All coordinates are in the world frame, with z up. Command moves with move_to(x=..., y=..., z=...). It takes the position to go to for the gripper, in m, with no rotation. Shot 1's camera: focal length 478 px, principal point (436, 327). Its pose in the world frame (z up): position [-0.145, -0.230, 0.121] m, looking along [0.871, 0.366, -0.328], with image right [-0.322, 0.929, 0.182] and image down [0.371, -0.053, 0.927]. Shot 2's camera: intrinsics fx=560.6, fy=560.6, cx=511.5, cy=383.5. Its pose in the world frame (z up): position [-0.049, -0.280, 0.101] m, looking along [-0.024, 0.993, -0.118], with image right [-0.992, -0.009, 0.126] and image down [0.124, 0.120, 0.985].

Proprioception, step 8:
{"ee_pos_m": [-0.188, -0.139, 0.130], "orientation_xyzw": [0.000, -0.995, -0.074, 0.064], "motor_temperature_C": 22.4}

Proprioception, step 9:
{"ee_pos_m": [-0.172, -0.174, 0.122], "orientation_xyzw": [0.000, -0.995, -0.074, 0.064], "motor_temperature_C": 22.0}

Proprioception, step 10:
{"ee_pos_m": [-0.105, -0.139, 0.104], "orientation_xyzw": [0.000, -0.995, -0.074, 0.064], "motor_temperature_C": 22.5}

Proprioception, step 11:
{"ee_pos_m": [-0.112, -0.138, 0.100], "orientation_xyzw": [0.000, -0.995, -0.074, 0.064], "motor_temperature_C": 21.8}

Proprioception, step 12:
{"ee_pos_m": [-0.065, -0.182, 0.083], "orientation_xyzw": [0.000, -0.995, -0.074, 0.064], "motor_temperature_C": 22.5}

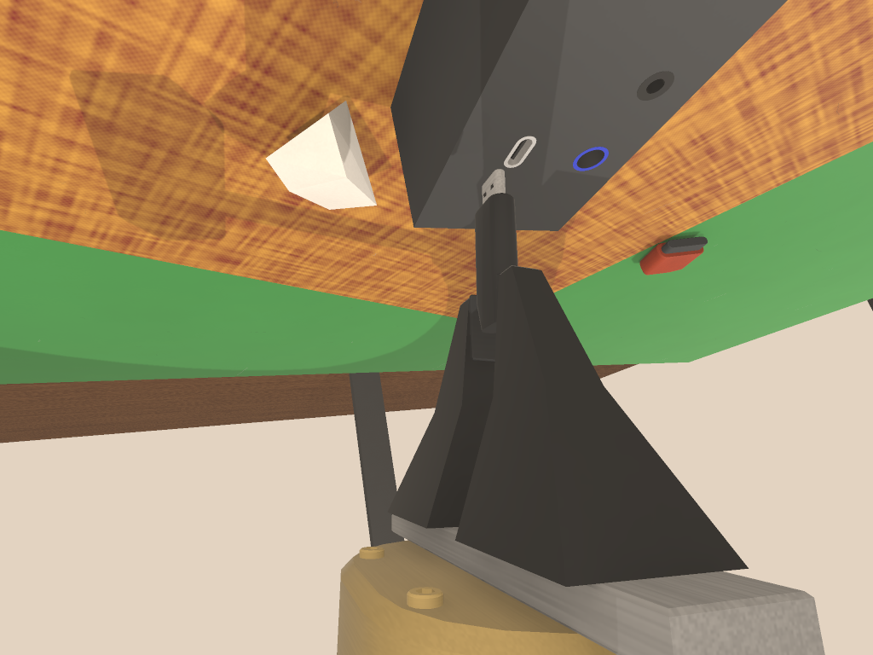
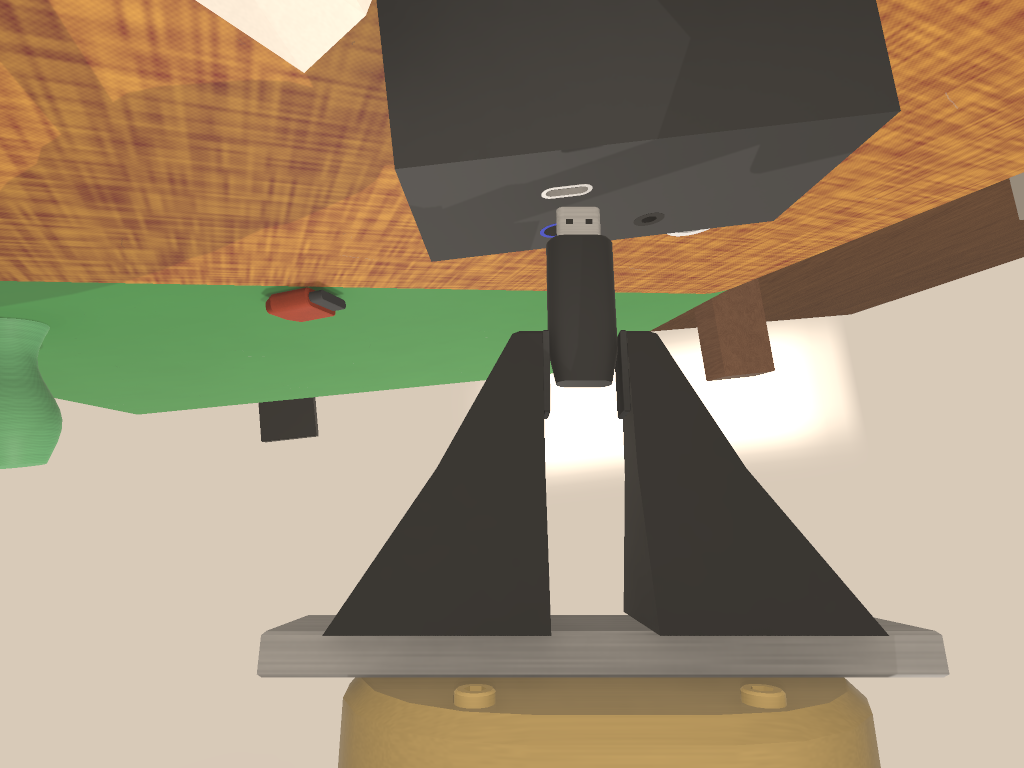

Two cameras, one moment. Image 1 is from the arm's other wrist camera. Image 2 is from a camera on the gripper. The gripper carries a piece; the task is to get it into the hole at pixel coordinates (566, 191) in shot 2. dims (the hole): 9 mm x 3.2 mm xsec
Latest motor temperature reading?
22.5 C
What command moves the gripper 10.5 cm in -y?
move_to(x=-0.065, y=-0.287, z=0.083)
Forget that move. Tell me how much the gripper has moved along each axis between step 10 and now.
[0.040, -0.043, -0.021]
